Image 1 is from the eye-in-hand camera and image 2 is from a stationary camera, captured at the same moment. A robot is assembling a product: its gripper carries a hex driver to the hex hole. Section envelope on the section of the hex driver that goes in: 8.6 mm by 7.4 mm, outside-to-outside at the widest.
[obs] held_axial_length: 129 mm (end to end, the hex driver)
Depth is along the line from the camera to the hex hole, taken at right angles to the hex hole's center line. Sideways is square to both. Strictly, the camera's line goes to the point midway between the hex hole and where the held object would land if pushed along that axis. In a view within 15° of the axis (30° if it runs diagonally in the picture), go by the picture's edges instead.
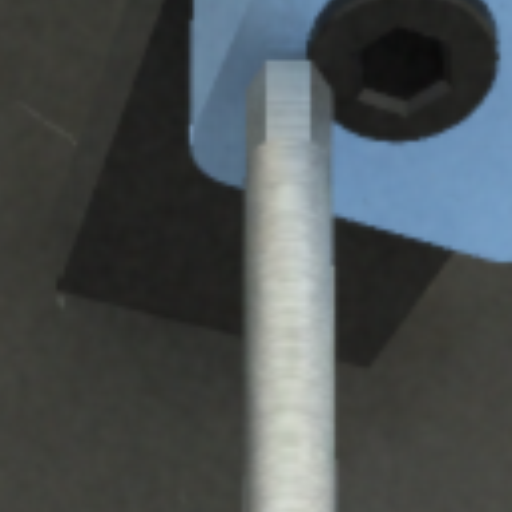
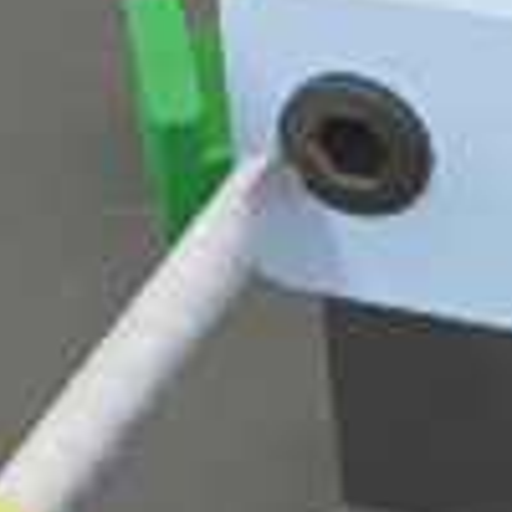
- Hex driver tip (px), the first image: [288, 86]
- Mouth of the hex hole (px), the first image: [402, 72]
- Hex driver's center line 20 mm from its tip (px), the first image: [288, 258]
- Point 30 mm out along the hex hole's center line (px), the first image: [408, 337]
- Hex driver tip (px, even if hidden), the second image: [275, 178]
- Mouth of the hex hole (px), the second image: [349, 152]
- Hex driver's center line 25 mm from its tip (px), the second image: [178, 306]
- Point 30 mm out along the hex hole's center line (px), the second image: [235, 307]
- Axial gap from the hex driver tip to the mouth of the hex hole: 0 mm
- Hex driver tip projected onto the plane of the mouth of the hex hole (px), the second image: [275, 178]
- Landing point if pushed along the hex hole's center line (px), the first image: [288, 84]

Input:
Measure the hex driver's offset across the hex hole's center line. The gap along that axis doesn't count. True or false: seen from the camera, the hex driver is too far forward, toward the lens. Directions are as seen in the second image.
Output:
False

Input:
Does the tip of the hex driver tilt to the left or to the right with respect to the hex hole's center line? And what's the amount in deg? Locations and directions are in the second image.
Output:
0 deg

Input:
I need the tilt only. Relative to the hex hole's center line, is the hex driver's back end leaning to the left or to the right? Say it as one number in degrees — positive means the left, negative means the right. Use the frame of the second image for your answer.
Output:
0

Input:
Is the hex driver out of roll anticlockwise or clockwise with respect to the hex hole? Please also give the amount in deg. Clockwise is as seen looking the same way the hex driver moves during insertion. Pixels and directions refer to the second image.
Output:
22 deg anticlockwise

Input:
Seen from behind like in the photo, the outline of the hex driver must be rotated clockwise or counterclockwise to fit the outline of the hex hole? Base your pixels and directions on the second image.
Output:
clockwise

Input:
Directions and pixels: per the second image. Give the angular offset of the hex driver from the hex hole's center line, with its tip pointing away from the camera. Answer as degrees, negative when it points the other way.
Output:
0
